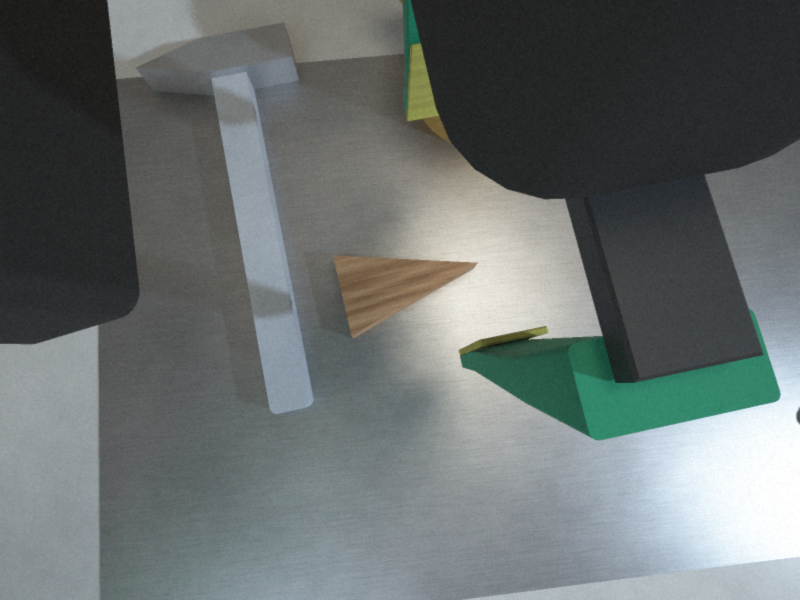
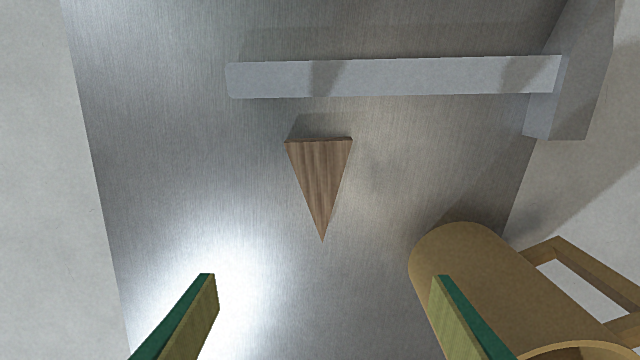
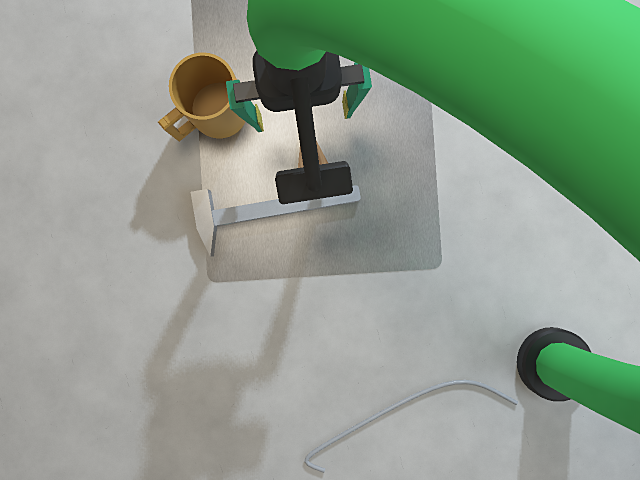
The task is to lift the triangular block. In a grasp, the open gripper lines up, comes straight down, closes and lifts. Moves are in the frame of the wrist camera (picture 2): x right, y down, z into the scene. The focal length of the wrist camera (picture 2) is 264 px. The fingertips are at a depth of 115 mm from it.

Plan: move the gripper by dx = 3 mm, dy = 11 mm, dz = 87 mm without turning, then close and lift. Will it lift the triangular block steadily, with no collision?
No.

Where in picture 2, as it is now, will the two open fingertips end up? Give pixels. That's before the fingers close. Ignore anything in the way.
[265, 258] and [385, 259]

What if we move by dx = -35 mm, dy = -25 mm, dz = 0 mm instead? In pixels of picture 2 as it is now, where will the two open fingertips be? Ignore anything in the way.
[139, 233] and [349, 235]

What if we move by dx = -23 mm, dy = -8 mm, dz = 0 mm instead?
[165, 272] and [375, 274]

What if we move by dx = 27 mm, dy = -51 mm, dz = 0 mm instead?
[280, 174] and [491, 175]

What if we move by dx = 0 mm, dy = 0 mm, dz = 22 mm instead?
[234, 273] and [411, 275]
